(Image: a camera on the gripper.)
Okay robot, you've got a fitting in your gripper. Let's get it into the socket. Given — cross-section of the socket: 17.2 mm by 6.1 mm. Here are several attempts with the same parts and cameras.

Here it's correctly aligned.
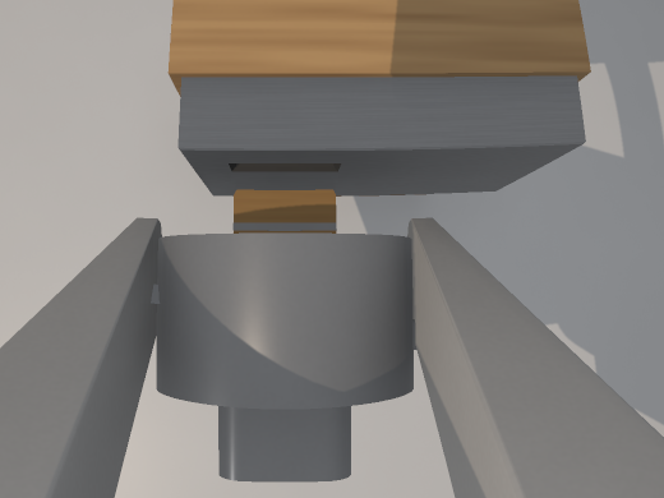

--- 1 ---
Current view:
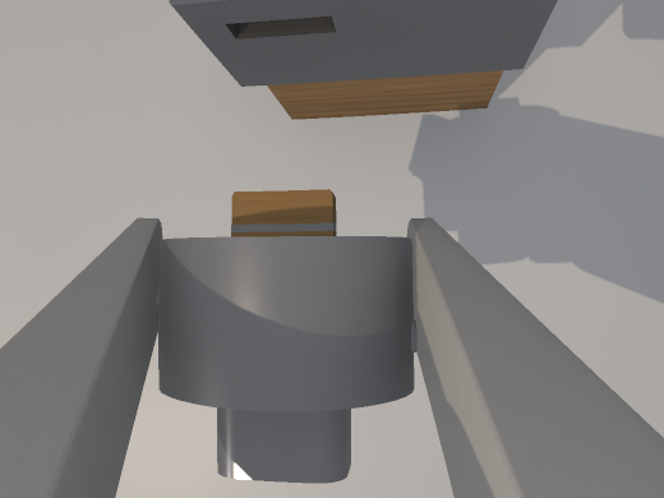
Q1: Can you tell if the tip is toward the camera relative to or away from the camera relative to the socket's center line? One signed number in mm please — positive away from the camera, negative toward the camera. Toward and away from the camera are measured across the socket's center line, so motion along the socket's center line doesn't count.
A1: 2.1
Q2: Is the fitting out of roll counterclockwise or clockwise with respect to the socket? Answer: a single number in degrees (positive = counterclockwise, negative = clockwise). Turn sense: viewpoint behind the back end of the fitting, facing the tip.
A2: 0
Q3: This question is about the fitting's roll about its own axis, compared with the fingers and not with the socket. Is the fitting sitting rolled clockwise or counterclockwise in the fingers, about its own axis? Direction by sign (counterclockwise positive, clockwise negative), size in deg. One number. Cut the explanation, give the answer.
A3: 10
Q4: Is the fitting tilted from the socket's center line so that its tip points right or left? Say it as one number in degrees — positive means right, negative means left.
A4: 0
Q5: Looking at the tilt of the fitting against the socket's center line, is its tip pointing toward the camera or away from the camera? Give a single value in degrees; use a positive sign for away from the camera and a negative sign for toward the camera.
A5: 0
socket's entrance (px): [281, 28]
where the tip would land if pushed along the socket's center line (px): [283, 32]
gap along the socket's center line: 28.9 mm

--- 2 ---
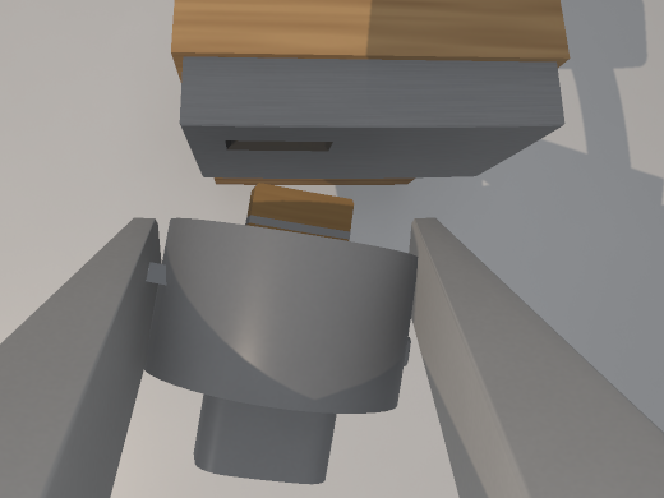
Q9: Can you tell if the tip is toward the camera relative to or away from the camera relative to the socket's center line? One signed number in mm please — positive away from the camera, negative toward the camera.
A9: -3.9
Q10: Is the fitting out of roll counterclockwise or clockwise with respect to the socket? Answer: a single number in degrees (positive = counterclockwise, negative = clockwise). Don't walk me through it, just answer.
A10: -7
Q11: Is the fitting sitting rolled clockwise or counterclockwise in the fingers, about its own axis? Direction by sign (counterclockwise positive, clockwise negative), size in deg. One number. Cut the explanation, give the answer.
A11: -9
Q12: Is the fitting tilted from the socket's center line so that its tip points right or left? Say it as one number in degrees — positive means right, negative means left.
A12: 9
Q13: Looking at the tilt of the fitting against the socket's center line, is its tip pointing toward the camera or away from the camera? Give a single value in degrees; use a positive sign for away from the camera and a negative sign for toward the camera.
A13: 0
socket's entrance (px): [278, 146]
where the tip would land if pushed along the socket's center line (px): [302, 141]
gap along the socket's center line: 9.1 mm

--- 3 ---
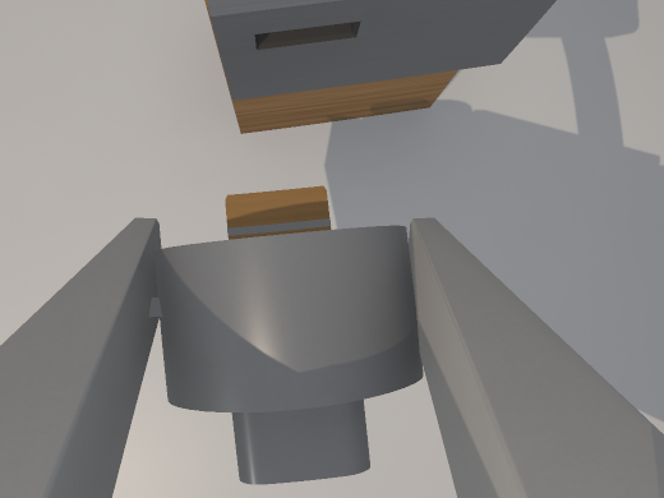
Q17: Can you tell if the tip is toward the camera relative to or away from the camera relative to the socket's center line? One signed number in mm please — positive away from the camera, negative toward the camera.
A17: 0.8
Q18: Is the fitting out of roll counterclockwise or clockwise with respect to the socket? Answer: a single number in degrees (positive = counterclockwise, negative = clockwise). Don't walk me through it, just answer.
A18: 0
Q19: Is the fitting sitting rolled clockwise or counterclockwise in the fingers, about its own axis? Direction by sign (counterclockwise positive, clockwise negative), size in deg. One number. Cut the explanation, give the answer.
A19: 0
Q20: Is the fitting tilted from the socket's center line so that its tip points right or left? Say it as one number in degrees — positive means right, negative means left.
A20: 2
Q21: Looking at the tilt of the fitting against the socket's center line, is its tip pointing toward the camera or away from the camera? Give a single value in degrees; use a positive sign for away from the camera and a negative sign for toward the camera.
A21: 0
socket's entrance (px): [307, 35]
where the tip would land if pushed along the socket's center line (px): [255, 45]
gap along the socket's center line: 26.9 mm

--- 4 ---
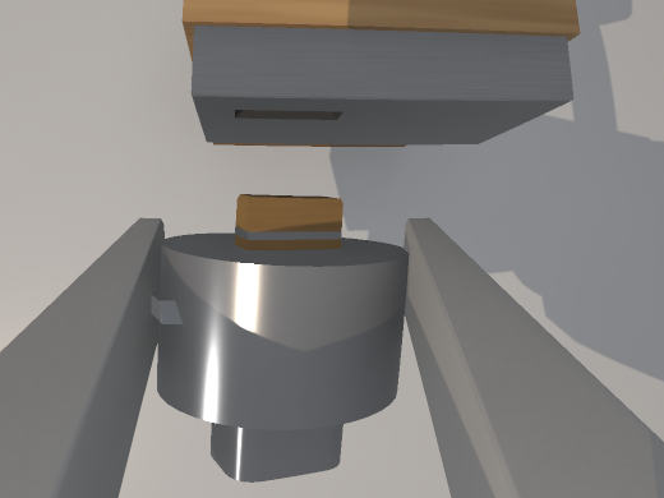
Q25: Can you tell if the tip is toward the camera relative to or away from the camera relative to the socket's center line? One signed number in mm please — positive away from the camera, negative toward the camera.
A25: -5.2
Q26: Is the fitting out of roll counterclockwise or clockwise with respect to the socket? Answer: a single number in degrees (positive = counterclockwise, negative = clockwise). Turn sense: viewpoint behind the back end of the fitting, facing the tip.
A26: -22
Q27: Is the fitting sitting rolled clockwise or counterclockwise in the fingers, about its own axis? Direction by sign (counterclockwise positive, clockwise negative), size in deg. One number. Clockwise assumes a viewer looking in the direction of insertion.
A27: -26
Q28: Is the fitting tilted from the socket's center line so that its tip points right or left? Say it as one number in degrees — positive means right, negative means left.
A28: 3
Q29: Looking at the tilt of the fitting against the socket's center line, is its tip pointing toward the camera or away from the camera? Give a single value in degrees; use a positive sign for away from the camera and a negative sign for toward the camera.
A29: -8
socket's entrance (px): [287, 115]
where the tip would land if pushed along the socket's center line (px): [291, 109]
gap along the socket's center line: 14.8 mm

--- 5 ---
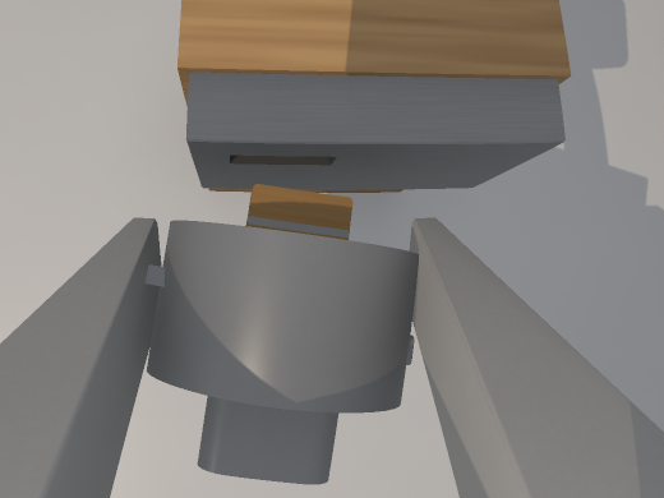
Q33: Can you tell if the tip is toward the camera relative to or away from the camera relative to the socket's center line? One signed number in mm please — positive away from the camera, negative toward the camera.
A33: -5.1
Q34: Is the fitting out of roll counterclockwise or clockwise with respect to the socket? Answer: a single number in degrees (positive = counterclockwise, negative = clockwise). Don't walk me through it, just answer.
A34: -1
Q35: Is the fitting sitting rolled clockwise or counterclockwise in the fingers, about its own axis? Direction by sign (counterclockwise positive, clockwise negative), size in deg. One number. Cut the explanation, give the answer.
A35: -5
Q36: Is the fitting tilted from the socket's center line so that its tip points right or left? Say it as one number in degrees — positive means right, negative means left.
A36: 8
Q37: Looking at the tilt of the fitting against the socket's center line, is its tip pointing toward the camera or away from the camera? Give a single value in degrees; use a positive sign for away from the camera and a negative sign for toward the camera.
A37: 0
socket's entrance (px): [282, 160]
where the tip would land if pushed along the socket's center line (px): [301, 154]
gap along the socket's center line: 6.7 mm

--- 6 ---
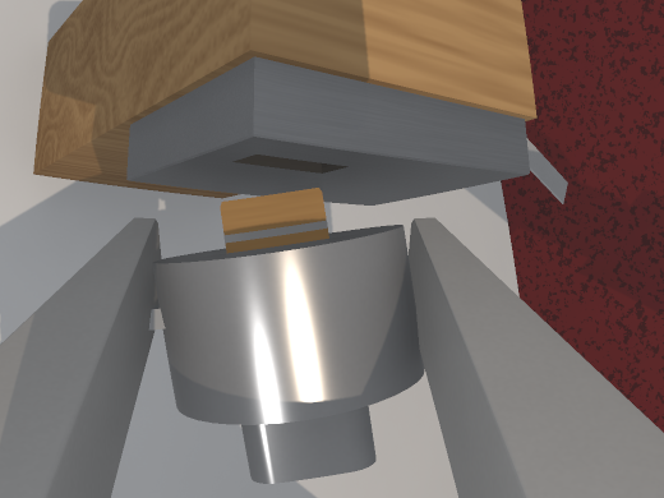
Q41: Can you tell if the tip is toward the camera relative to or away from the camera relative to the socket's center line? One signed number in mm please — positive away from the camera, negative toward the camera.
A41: 1.0
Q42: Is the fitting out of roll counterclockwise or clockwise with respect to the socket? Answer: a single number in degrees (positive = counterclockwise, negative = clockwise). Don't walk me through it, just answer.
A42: 34
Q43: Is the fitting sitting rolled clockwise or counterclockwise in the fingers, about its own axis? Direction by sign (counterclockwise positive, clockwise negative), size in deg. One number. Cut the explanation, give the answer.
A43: -1
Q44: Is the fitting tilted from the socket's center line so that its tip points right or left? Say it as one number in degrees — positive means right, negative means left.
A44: -9
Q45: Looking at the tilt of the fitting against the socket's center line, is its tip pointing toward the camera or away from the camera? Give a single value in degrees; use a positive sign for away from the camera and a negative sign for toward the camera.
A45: -7
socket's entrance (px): [291, 164]
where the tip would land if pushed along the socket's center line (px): [270, 165]
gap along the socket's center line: 5.0 mm

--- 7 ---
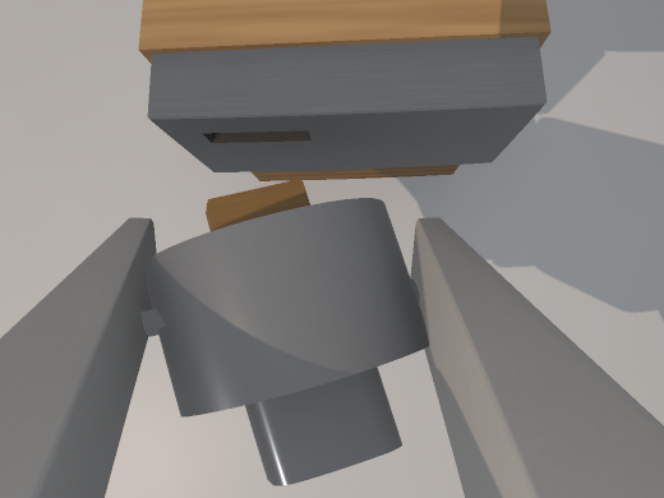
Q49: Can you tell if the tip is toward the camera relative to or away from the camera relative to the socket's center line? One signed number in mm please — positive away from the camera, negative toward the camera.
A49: -3.0
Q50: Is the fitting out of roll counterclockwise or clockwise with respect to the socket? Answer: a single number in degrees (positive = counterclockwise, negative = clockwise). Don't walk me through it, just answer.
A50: -17
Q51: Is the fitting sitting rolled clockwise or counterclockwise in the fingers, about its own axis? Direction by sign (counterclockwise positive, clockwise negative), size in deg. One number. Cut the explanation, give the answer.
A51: -9
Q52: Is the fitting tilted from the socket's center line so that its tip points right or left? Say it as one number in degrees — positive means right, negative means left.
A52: -16
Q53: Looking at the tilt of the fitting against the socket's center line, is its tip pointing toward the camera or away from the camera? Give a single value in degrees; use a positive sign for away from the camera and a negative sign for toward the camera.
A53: 7
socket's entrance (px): [257, 137]
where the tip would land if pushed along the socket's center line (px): [253, 133]
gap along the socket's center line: 10.7 mm
